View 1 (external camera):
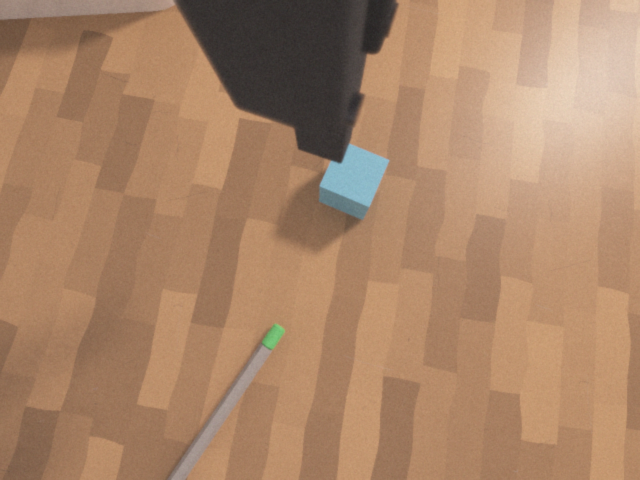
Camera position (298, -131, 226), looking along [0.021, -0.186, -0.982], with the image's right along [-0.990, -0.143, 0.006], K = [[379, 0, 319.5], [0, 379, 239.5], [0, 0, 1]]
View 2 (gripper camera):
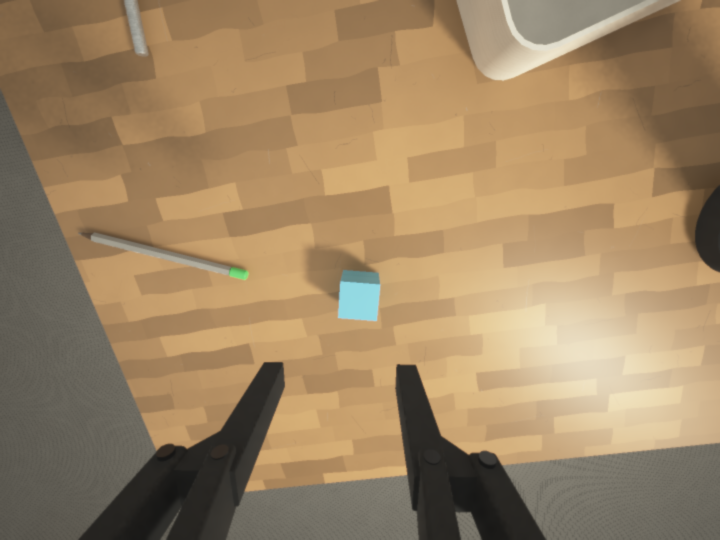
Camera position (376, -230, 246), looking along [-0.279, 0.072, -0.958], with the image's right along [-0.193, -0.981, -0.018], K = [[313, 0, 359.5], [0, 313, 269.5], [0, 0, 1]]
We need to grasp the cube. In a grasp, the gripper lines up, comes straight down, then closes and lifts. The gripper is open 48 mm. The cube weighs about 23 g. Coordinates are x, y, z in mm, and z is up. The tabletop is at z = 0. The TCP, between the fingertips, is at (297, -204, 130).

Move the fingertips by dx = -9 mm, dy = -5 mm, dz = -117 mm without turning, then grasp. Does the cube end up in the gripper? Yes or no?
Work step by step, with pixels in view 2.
Open fingertips: (329, 293) and (389, 294)
Their height above the table: 13 mm
Way in: clear.
The fingers overlap it by 17 mm from their tips.
Width at the pads: 29 mm
Once gripped, the pads press on it head-on.
Weight: about 23 g
Center of mass: (359, 294), 1 mm horizontally from the middle of where it's gripped
The pads can hold that.
Answer: Yes
